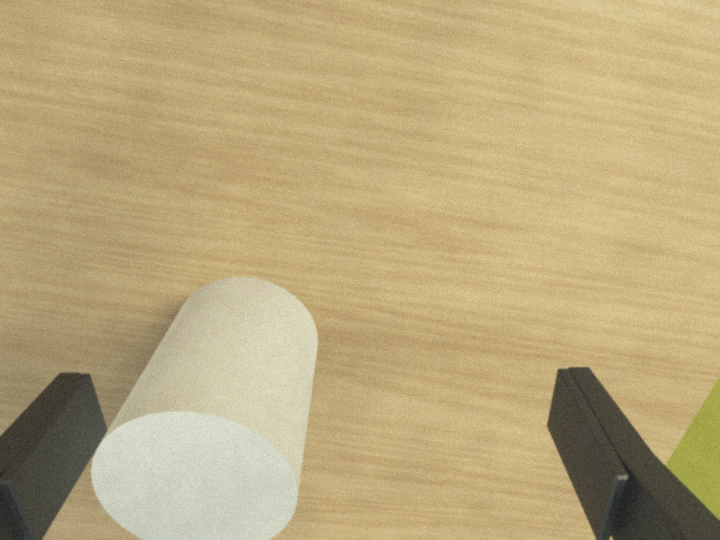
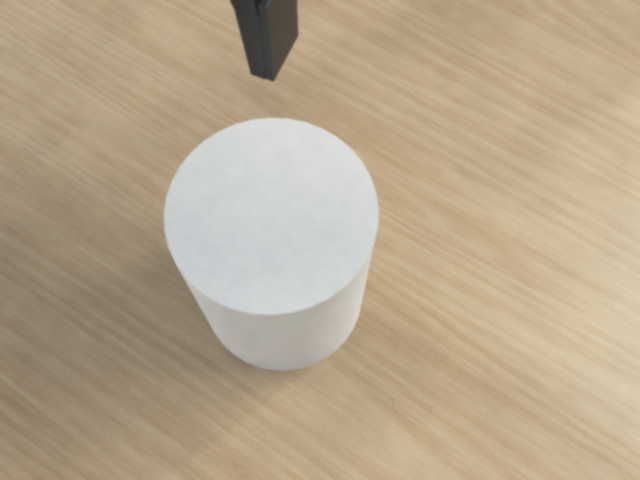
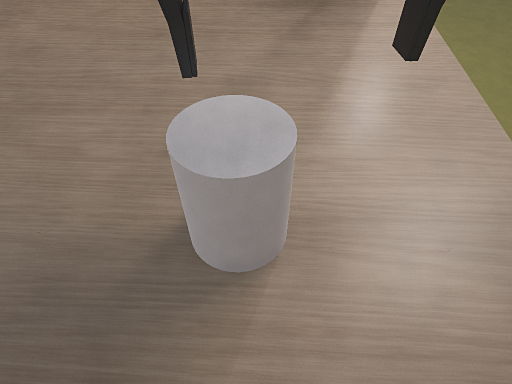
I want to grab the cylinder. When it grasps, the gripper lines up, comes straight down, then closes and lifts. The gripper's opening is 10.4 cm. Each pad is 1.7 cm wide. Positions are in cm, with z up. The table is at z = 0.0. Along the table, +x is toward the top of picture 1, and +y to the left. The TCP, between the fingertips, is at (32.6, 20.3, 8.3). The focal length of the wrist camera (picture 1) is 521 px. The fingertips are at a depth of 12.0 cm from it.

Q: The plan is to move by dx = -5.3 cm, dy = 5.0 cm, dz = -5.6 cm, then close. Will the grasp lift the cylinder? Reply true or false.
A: true

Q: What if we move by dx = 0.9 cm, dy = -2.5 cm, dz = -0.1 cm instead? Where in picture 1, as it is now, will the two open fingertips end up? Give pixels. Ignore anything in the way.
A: (203, 369) and (667, 364)

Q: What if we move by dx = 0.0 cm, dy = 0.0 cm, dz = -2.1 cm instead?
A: (135, 349) and (526, 344)

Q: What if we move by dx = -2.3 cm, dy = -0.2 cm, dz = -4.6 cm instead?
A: (183, 361) and (500, 358)
